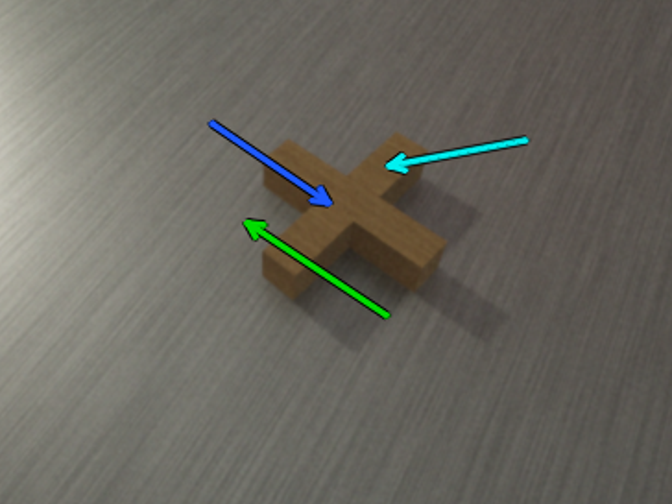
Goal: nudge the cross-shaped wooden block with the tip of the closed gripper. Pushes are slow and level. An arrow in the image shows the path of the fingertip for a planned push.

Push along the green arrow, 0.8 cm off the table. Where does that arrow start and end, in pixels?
From [386, 315] to [247, 223]

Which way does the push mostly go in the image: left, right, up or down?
left

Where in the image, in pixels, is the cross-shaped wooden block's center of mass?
[347, 211]

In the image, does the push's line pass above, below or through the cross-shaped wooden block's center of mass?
Below it

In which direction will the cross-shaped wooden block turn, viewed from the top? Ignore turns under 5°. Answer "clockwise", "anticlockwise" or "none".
clockwise
